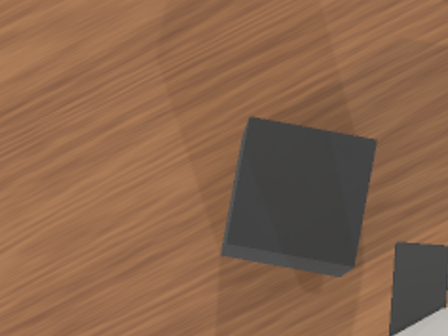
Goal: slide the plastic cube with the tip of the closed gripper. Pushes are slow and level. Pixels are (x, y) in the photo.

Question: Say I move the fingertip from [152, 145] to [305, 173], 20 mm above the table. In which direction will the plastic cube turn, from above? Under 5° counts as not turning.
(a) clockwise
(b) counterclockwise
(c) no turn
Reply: a

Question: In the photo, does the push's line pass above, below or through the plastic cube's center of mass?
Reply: Above it
